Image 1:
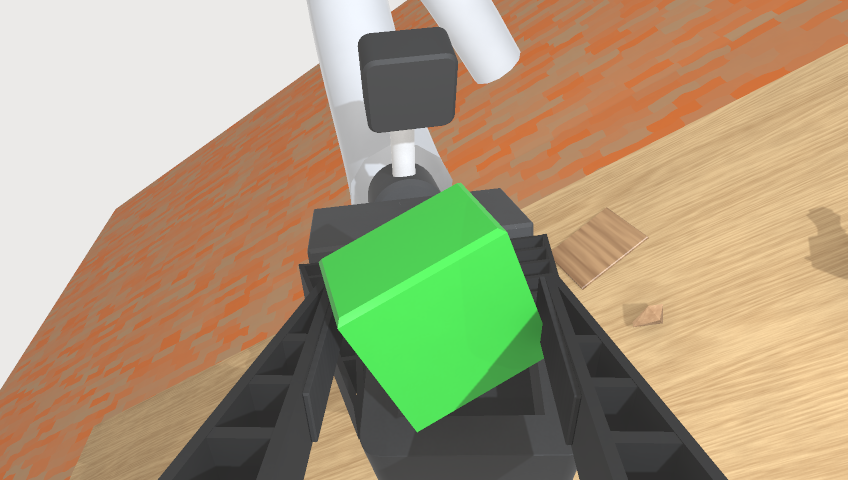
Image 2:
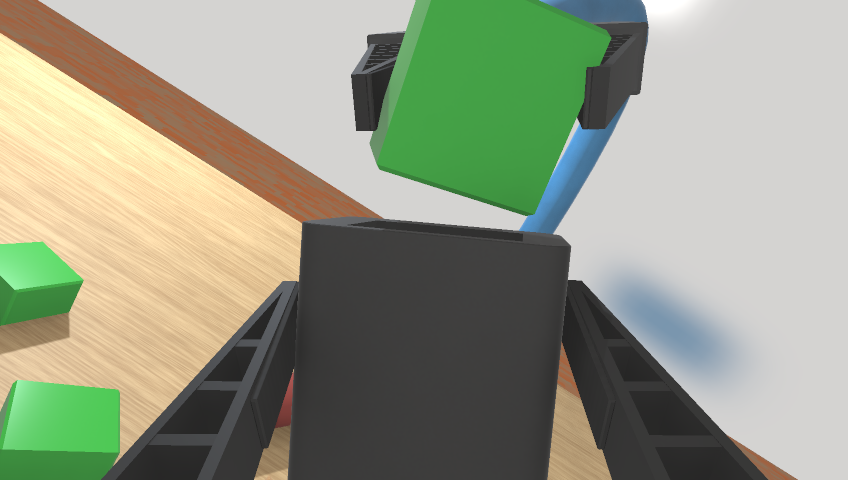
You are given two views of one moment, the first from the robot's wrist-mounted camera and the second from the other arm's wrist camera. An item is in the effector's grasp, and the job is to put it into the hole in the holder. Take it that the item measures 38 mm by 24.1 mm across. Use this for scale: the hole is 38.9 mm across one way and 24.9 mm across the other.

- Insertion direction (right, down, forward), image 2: [-0.08, 0.99, 0.08]
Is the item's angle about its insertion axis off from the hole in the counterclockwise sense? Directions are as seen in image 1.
Yes.
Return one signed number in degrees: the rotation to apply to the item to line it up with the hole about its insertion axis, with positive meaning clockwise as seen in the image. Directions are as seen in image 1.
23.4
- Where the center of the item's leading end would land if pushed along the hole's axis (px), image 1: (468, 380)
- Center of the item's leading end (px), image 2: (445, 181)
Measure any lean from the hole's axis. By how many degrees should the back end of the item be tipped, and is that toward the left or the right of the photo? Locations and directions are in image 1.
17.4°, toward the right.
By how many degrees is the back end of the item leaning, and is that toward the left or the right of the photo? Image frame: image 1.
17.4°, toward the left.
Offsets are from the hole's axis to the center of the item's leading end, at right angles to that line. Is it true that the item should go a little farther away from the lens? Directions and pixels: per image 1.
Yes
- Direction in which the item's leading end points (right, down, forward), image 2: [-0.34, 0.90, 0.28]
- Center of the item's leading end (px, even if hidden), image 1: (468, 360)
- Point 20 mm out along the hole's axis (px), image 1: (467, 335)
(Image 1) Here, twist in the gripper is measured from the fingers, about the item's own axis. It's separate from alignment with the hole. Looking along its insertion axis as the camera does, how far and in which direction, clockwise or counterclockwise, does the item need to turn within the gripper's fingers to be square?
It needs to turn 21.6° clockwise in the fingers.
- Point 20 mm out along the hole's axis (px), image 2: (447, 145)
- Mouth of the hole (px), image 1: (468, 372)
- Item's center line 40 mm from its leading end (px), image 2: (509, 13)
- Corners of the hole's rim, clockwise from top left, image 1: (402, 335), (533, 331), (545, 414), (397, 416)
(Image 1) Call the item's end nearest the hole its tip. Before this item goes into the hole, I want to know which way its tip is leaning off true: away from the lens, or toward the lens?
Toward the lens
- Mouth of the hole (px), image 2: (440, 229)
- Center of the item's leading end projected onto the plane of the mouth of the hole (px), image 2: (442, 229)
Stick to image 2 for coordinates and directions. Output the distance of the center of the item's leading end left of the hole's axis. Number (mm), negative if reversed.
-0.4
